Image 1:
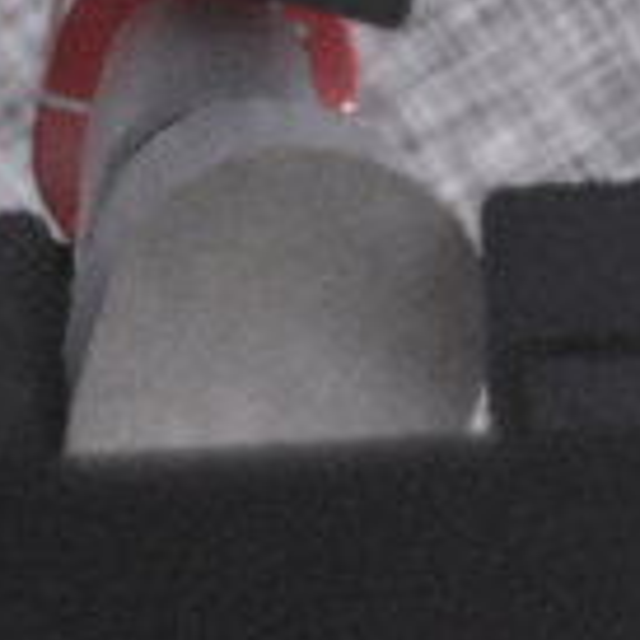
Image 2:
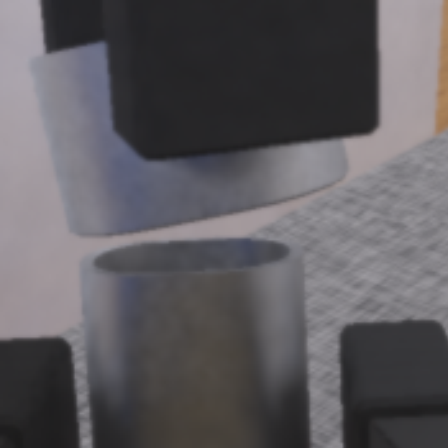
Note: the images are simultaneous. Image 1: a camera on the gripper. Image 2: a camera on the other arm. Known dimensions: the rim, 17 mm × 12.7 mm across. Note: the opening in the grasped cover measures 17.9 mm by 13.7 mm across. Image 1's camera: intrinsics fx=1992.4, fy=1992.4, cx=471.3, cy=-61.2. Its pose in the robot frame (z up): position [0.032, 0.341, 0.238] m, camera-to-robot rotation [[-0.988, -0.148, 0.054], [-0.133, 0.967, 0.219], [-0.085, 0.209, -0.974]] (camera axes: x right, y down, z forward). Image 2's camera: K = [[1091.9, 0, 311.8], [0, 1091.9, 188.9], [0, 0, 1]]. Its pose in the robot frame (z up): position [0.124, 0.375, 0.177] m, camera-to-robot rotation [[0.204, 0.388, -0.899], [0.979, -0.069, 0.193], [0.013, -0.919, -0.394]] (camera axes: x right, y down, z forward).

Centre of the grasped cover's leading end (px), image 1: (252, 309)
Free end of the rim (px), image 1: (207, 244)
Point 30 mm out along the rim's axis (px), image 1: (237, 544)
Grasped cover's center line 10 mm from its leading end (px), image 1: (275, 366)
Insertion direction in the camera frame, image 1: [-0.16, -0.24, 0.96]
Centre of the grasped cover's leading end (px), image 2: (211, 200)
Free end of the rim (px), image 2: (192, 254)
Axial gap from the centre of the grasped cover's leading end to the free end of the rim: 3.7 mm
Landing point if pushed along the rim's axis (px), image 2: (214, 246)
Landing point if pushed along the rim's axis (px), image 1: (248, 280)

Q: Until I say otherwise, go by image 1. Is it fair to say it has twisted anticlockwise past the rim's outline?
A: No

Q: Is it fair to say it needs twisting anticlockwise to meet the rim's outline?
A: Yes

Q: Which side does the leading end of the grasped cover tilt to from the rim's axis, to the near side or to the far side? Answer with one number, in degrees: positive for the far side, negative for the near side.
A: 9

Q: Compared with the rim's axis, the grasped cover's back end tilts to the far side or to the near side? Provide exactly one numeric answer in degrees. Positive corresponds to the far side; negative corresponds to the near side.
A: -9

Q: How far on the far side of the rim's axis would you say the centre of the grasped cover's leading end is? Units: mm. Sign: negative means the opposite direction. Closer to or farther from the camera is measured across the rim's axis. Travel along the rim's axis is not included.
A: 2.4

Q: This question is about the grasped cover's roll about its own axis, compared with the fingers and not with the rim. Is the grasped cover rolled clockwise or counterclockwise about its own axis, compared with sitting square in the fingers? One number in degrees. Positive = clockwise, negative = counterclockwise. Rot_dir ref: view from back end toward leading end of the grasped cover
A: 20

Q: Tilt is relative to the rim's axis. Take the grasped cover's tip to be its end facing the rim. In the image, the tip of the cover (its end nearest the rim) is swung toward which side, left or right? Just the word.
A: left

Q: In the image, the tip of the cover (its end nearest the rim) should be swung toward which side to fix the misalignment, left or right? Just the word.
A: right

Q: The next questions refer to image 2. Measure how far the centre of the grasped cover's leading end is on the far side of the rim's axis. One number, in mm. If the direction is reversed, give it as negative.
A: 2.5

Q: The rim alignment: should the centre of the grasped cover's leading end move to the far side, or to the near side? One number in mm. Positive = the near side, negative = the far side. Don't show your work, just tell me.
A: 2.5
